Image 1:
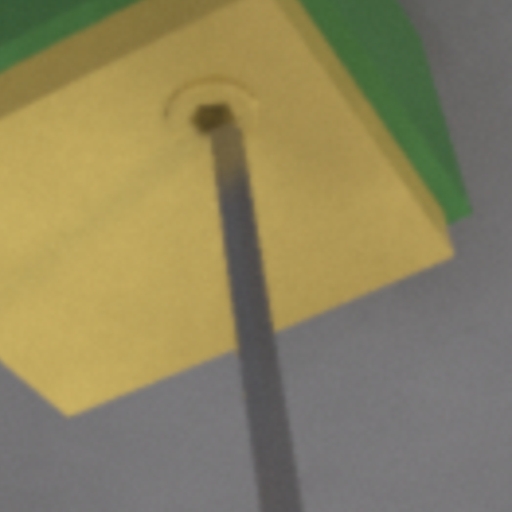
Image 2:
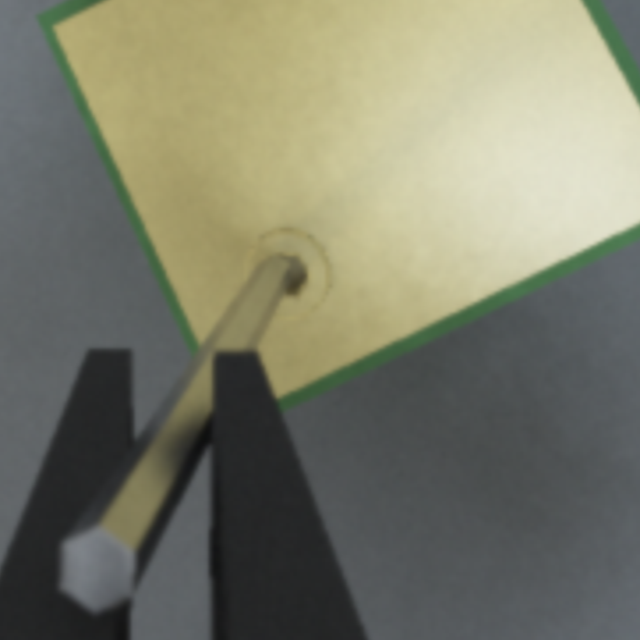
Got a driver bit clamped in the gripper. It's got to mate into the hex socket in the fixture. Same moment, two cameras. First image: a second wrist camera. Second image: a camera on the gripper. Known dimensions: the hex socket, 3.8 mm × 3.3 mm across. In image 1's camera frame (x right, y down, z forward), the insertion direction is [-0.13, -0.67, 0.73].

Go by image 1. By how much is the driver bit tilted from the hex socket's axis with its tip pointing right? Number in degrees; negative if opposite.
-1
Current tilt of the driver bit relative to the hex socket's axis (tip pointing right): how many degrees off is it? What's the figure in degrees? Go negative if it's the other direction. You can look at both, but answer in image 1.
-1
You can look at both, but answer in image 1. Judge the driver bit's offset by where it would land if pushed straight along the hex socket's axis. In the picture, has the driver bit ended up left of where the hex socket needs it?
No
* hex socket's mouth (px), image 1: [212, 121]
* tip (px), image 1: [225, 135]
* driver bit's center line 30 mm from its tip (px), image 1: [269, 438]
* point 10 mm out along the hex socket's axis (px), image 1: [222, 207]
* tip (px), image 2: [274, 271]
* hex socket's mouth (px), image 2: [286, 275]
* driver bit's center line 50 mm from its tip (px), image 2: [191, 412]
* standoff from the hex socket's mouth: 1.4 mm
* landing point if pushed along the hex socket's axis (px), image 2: [276, 269]
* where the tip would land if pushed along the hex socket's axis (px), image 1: [224, 124]
